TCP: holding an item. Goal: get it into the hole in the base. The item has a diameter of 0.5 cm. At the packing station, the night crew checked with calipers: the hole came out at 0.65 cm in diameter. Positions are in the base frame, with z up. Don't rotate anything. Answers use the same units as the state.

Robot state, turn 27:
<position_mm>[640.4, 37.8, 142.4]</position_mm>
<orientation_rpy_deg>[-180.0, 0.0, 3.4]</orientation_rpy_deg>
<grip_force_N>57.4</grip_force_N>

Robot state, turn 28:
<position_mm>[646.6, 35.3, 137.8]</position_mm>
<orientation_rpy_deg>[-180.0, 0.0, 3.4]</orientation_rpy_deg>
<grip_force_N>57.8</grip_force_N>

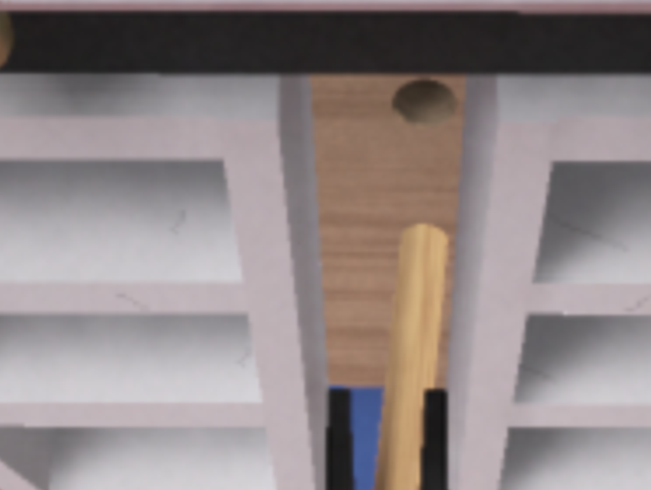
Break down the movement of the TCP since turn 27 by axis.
[6.2, -2.5, -4.6]
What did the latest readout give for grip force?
57.8 N
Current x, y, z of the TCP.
[646.6, 35.3, 137.8]
